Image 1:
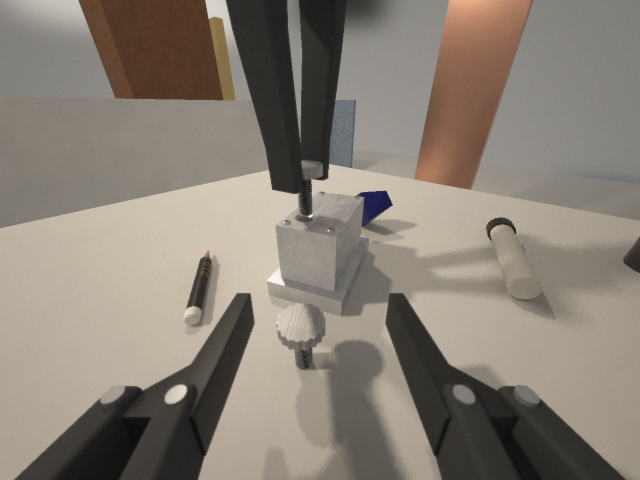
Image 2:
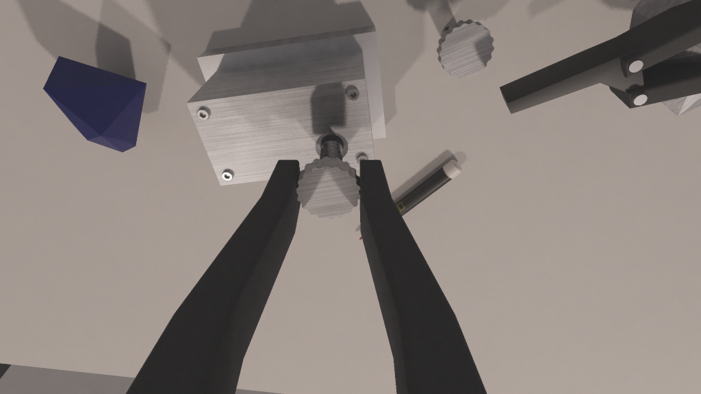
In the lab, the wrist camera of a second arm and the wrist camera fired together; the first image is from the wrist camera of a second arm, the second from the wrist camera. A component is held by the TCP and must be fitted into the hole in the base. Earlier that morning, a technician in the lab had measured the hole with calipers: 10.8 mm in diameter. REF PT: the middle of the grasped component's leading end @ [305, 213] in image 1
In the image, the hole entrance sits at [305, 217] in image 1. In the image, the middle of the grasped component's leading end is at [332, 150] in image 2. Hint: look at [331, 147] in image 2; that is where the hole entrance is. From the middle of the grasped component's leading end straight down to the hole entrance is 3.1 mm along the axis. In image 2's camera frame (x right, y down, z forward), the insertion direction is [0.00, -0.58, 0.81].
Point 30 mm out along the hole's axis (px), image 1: [303, 174]
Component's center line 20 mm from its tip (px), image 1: [304, 184]
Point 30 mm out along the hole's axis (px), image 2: [328, 184]
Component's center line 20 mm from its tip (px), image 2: [329, 174]
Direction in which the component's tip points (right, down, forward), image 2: [0.00, -0.58, 0.81]
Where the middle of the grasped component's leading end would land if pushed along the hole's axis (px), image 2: [332, 146]
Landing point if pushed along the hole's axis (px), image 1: [305, 217]

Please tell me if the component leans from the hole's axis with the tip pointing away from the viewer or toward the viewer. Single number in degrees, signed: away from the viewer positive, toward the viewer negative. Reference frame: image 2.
0

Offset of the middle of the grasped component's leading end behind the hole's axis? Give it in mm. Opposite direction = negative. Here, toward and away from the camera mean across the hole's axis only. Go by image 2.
0

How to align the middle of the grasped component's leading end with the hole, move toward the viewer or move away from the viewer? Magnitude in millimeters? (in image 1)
0 mm
